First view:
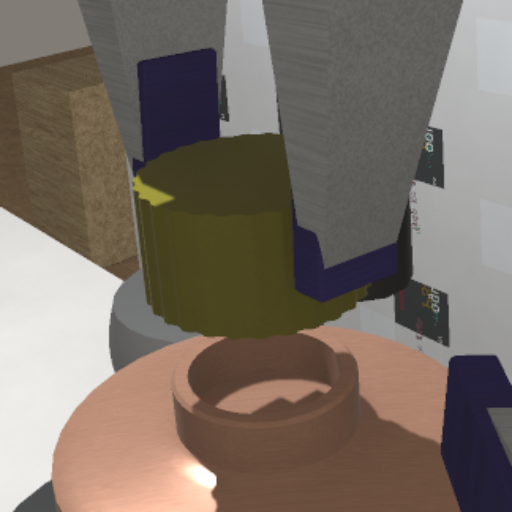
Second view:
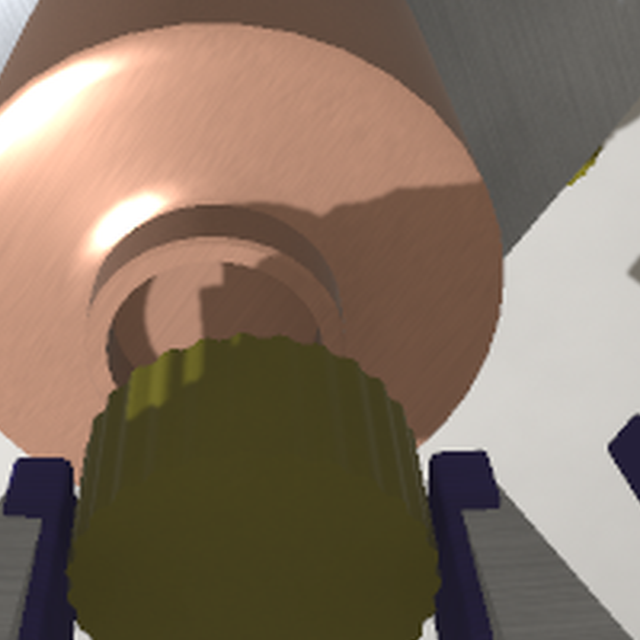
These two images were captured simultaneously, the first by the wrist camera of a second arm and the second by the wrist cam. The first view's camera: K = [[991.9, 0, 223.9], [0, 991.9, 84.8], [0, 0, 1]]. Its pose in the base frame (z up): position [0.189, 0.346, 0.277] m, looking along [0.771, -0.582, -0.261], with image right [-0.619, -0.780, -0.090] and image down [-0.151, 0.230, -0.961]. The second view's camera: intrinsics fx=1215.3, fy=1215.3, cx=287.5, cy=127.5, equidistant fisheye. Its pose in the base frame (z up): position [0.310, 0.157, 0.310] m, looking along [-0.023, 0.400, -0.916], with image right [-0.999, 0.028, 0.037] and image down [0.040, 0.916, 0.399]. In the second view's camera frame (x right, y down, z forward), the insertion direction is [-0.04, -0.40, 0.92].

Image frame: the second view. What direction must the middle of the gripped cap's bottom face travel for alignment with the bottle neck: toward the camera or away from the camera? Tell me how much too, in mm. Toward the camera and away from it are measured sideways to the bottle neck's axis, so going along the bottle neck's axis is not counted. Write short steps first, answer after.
The second view: leading end at (251, 471), bottle neck at (214, 355)
The first view: leading end at (257, 281), bottle neck at (263, 368)
Let g be the gap along the axis, d the offset away from the second view's camera, and s the offset to the right in the second view
s ≈ 4.6 mm
In the second view it looks 13.7 mm out along the axis: 0.56 g + 0.83 d - 0.02 s = 13.7
In the first view it looks 14.6 mm out along the axis: 0.86 g - 0.3 d - 0.43 s = 14.6
Solving: g = 20.3 mm, d = 2.9 mm
Final answer: toward, 2.9 mm

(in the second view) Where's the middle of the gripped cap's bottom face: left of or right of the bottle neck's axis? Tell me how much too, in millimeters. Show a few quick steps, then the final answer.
Leading end at (251, 471), bottle neck at (214, 355)
Gap along the axis ≈ 20.3 mm
Pushed straight on, it lands at (249, 372)
Its miss has a component of 35.1 px right
Scale that way ≈ 7.64 px/mm
Offset = 35.1 / 7.64 = 4.6 mm
Final answer: right, 4.6 mm

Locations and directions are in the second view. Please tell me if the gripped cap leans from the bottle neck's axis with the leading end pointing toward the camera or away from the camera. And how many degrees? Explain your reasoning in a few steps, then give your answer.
If it were straight, the gripped cap would be seen about 40° from end-on
It's seen about 40° from end-on
Its rear end leans 40 - 40 = 0°
Final answer: 0°
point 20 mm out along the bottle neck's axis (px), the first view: (255, 269)
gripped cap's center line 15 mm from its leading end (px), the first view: (250, 201)
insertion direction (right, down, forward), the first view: [0.09, 0.96, 0.26]
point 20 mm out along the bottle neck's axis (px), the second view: (212, 450)
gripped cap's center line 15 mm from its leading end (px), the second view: (253, 558)
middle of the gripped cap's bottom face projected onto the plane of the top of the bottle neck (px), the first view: (267, 384)
